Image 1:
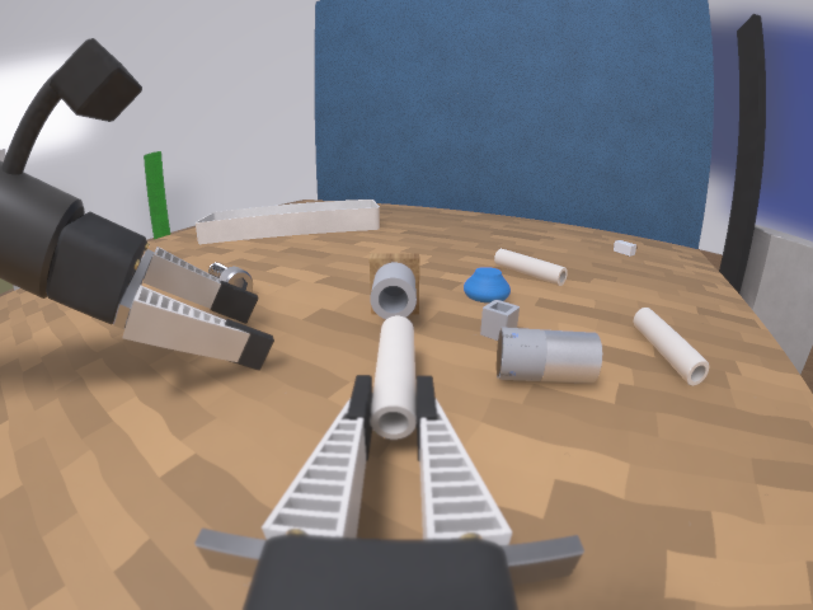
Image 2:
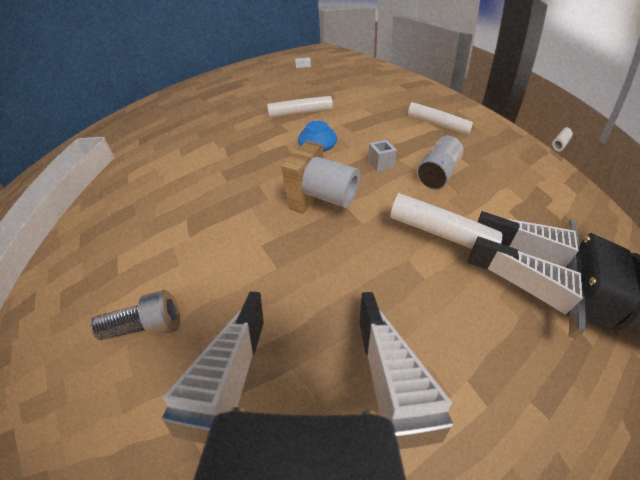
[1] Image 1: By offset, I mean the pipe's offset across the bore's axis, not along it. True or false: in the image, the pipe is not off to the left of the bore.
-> True
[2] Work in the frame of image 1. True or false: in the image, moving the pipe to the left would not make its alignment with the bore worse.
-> True
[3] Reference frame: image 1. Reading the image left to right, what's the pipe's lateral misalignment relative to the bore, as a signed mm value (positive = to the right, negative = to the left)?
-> +3 mm
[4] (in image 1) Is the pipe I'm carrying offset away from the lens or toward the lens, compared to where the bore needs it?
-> It's offset away from the lens.
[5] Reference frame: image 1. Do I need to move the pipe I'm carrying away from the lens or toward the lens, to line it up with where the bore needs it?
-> I need to move it toward the lens.
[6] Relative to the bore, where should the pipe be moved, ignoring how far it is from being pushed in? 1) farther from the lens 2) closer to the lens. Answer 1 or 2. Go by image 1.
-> 2
